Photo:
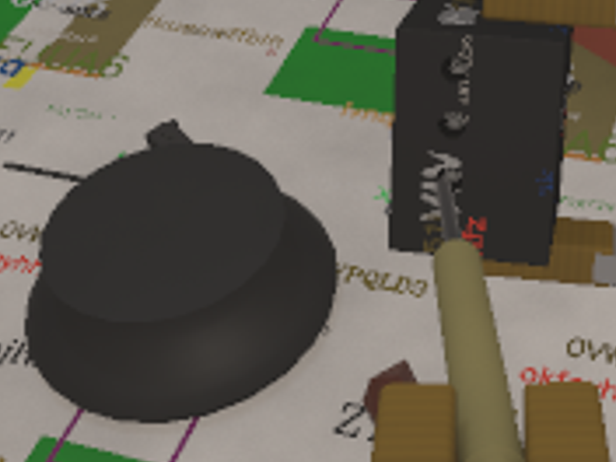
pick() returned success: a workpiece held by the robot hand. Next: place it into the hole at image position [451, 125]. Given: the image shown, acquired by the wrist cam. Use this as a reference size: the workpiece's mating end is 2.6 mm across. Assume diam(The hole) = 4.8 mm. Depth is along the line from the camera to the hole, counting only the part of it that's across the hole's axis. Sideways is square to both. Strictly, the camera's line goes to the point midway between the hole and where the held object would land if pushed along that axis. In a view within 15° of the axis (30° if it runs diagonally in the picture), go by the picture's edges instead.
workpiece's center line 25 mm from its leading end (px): (452, 240)
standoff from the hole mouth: 1.38 cm
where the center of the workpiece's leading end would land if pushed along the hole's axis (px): (453, 150)
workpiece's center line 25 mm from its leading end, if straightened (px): (416, 239)
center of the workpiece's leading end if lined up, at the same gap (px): (439, 152)
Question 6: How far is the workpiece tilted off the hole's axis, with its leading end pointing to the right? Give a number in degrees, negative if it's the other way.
-11.8
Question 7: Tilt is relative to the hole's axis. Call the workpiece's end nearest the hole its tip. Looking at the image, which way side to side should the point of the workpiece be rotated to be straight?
Right
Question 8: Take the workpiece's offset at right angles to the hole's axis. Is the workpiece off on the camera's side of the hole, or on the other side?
the other side
